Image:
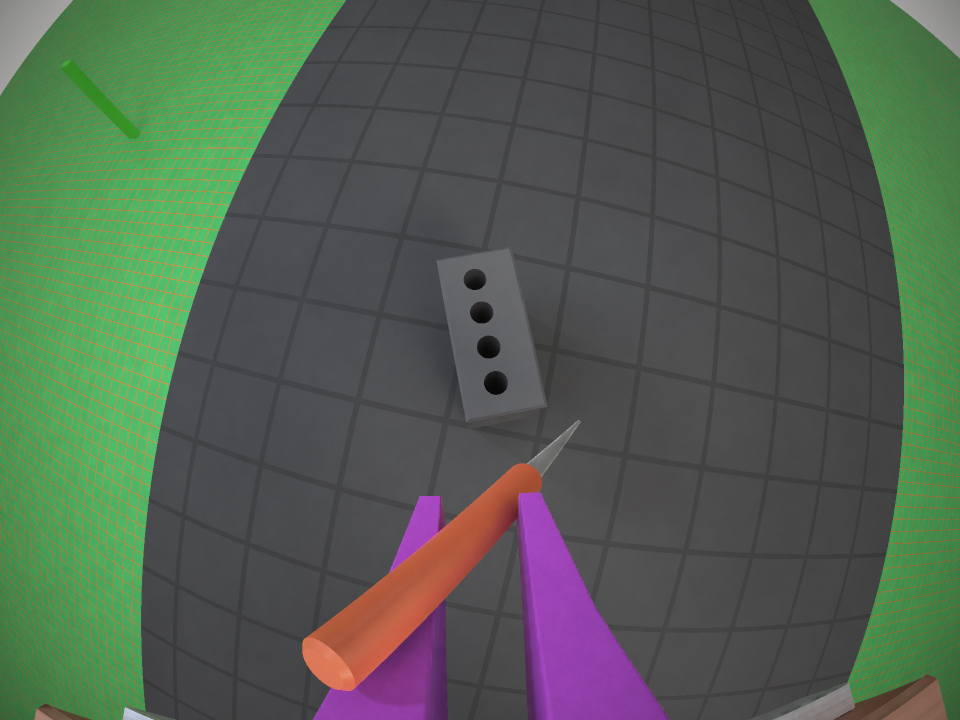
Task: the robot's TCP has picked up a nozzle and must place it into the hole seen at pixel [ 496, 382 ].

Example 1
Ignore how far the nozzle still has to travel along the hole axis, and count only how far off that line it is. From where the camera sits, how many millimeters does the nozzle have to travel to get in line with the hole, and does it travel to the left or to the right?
27 mm, to the left
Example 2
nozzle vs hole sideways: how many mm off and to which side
27 mm, right
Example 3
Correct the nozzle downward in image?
No
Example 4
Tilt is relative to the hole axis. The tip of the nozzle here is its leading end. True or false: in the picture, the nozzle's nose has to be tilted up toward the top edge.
False
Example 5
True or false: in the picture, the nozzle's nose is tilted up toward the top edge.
True
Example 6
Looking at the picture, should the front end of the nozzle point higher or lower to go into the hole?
lower
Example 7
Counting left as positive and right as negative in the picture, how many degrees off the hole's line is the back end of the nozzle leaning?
27°
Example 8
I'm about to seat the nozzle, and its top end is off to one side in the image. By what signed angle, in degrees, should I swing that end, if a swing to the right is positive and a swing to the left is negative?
27°
